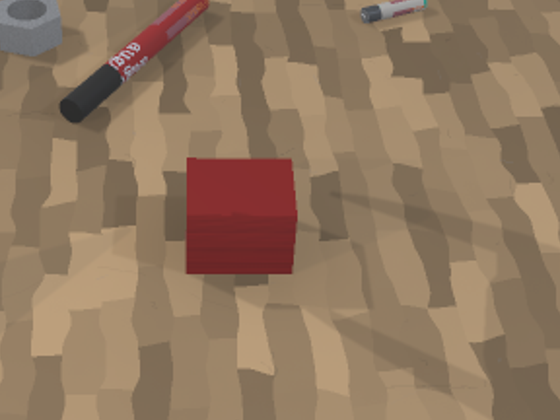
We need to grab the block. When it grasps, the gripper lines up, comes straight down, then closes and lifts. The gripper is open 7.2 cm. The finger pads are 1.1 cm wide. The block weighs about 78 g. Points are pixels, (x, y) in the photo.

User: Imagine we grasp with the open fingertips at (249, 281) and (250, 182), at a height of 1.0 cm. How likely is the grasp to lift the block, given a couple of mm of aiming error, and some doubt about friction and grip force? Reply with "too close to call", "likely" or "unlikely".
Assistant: likely
